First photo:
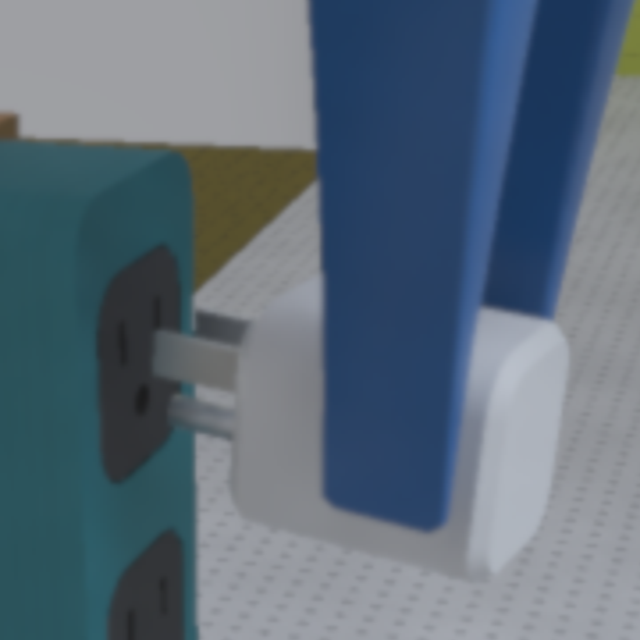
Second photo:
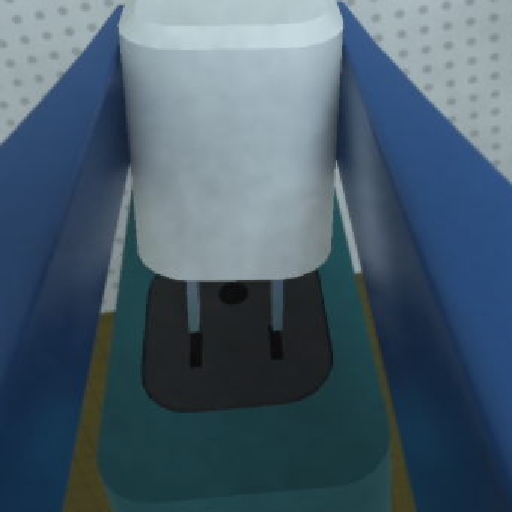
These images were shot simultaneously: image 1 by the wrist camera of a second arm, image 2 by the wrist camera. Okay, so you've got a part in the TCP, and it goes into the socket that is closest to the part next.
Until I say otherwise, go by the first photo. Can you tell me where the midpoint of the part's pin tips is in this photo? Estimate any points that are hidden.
(173, 372)
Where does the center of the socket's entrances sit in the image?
(141, 363)
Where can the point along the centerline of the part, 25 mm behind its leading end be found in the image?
(330, 409)
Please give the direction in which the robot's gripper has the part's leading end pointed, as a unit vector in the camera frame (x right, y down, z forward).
[-0.82, -0.24, 0.52]
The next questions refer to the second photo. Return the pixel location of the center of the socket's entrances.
(234, 320)
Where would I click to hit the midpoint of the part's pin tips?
(235, 294)
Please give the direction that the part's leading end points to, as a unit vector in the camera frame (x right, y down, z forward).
[0.02, 0.90, 0.44]
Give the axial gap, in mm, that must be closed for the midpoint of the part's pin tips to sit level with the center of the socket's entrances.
5.4 mm
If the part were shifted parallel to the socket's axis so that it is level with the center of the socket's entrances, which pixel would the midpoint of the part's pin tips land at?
(238, 317)
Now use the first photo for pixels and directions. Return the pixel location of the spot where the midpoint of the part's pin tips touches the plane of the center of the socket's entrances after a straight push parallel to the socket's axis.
(139, 368)
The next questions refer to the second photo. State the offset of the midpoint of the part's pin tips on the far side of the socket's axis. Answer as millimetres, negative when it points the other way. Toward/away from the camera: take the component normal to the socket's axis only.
0.5
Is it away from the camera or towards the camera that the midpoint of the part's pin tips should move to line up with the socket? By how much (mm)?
0.5 mm towards
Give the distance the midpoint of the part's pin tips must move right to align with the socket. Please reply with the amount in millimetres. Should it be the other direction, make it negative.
-0.7
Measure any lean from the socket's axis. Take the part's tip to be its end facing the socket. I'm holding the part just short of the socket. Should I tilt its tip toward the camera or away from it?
Away from the camera.
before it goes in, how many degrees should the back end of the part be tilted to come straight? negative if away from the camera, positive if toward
+3.6°
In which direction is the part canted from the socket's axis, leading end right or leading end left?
left
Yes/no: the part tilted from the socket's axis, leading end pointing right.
no
